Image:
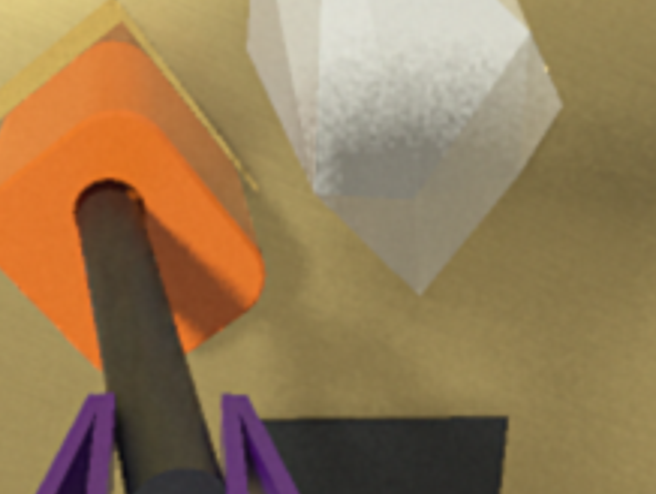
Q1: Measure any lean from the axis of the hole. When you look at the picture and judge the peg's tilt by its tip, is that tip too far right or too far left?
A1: The tip is too far left.
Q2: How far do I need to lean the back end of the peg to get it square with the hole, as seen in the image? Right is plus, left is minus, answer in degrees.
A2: -5°
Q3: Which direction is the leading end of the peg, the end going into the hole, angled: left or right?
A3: left
